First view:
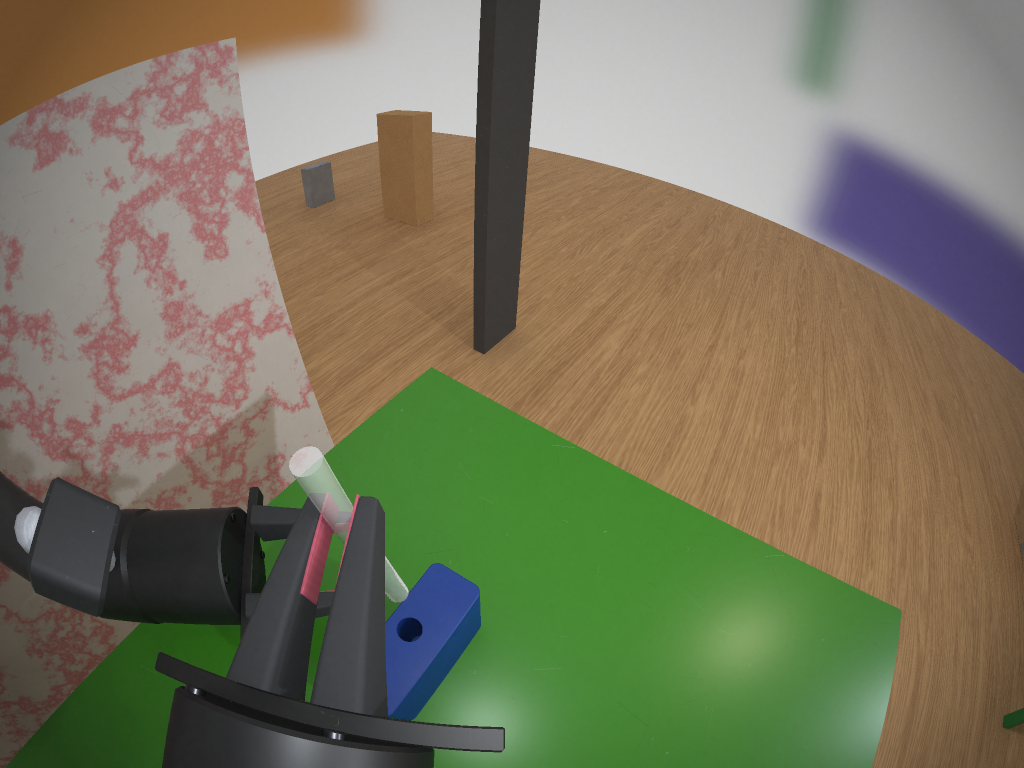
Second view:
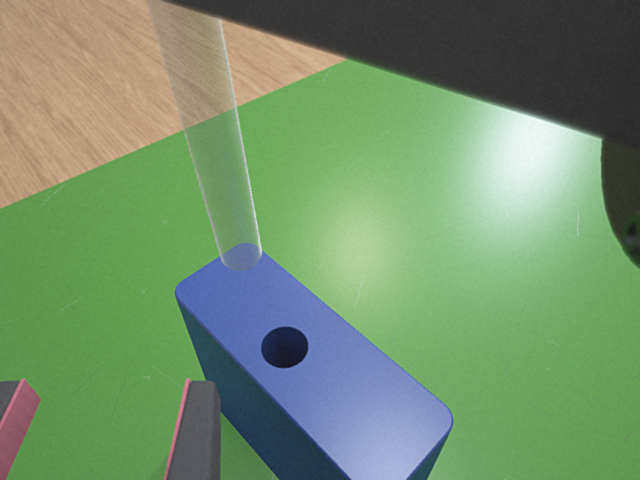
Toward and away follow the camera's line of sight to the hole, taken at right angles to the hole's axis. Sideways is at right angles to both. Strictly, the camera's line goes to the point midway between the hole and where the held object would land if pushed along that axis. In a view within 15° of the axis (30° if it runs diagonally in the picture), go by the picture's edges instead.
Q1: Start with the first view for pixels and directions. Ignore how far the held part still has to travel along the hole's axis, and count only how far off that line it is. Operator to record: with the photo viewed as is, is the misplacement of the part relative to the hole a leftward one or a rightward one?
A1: Rightward
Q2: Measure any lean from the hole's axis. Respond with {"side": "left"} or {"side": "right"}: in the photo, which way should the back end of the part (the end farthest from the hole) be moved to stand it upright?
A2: {"side": "right"}
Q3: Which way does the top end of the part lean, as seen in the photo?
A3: Left
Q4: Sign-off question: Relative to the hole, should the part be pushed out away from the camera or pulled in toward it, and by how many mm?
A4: In toward the camera, 6 mm
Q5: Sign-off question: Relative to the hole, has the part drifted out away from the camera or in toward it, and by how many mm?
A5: Out away from the camera, 6 mm
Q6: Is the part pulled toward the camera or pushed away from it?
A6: pushed
